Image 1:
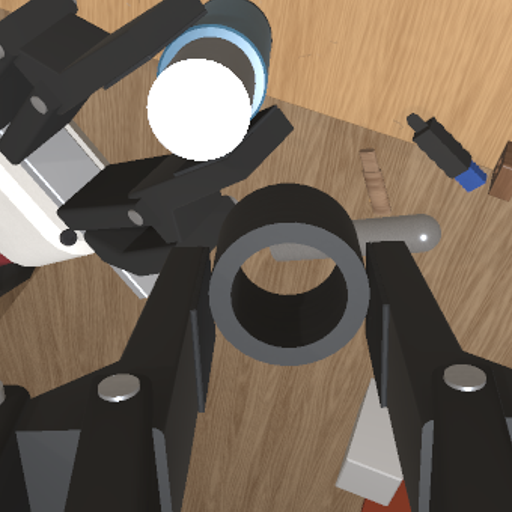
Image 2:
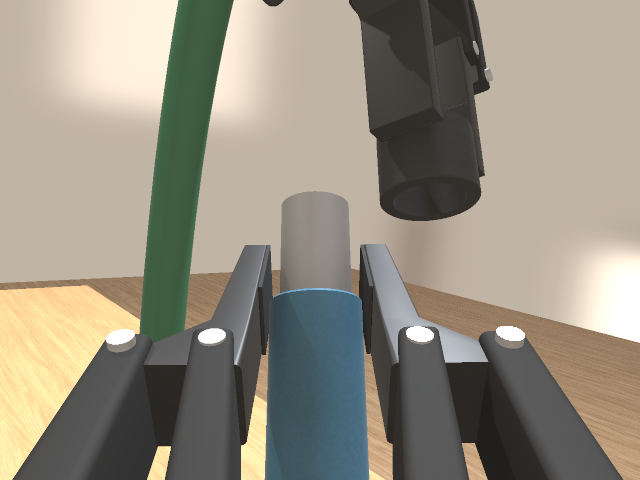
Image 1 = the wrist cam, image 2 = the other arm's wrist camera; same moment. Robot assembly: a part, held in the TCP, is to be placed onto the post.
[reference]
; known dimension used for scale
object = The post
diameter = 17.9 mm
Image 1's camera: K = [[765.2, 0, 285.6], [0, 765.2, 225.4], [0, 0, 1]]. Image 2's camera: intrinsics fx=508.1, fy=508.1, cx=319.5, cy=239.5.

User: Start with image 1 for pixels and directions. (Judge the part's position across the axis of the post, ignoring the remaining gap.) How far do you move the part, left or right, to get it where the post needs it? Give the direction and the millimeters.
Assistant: 19 mm left
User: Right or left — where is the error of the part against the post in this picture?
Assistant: Right
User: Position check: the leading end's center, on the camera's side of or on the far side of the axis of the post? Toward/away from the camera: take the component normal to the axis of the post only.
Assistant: Far side
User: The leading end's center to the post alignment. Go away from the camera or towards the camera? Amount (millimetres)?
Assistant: 23 mm towards
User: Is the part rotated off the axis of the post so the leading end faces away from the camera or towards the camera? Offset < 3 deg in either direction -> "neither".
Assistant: neither
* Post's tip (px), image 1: (199, 110)
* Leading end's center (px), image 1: (287, 249)
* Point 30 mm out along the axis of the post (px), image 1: (176, 162)
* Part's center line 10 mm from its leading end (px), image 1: (288, 272)
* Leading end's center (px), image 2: (429, 200)
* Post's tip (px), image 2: (315, 206)
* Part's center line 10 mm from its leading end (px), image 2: (426, 167)
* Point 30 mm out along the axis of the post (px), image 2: (314, 113)
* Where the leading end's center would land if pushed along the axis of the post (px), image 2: (429, 201)
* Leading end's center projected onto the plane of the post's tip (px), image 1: (287, 248)
